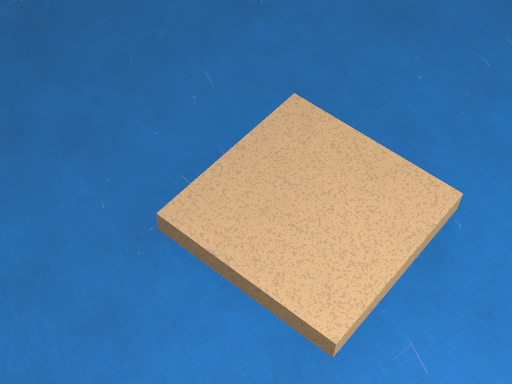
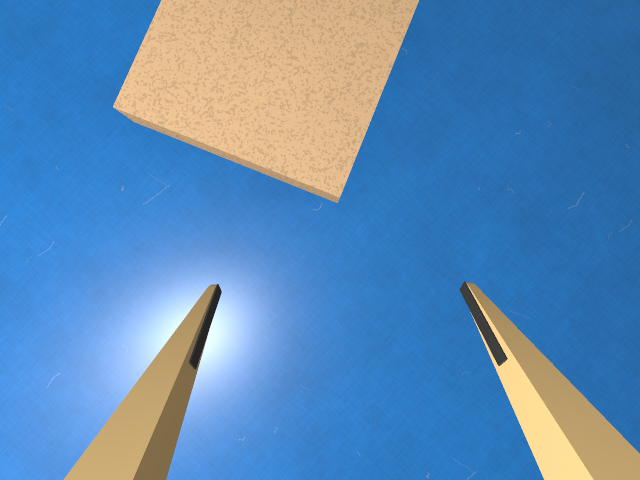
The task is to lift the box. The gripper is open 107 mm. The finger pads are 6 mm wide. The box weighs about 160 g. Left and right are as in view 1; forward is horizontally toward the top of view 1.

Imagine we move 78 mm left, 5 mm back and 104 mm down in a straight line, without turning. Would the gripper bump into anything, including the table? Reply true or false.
true
